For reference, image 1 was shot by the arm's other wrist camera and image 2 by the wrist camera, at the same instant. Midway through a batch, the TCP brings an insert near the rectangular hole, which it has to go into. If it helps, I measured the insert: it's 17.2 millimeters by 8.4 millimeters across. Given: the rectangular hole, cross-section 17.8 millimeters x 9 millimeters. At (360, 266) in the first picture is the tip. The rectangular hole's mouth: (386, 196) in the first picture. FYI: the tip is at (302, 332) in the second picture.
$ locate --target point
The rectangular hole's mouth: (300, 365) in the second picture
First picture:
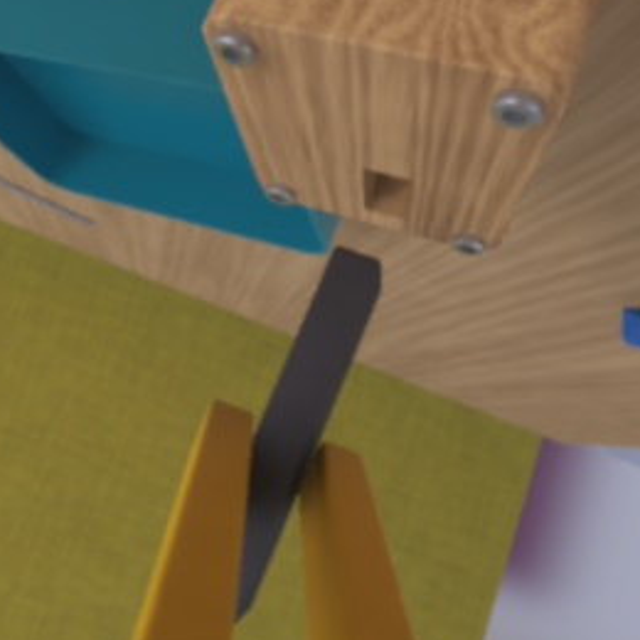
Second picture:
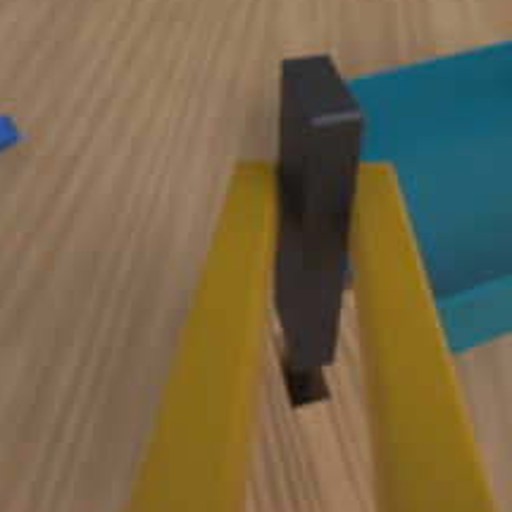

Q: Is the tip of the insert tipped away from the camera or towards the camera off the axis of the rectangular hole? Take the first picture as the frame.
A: Towards
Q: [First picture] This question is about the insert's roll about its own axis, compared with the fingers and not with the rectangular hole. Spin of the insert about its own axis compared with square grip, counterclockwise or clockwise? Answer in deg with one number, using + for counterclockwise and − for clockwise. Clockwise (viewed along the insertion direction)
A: 17
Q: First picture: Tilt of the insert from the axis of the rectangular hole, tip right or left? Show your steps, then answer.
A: Tip at (360, 266)
50 mm back along its center line: (250, 530)
If it were straight, that would be at (264, 537)
The difference has a component of 16.1 px left
At about 5.98 px/mm, that's 16.1 / 5.98 = 2.7 mm
Its rear end leans asin(2.7 / 50) = 3° that way, so its tip points right
Answer: Right
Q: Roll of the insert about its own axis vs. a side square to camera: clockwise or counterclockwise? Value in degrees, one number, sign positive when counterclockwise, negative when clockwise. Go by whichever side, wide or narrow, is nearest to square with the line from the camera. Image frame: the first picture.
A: 8
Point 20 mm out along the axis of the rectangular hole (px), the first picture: (352, 294)
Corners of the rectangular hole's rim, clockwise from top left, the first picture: (362, 168), (412, 180), (408, 221), (364, 209)
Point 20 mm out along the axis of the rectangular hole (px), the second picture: (299, 312)
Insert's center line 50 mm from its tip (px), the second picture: (315, 152)
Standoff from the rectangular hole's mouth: 15.2 mm
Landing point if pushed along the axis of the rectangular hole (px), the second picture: (302, 371)
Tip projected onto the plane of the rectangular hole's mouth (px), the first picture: (386, 192)
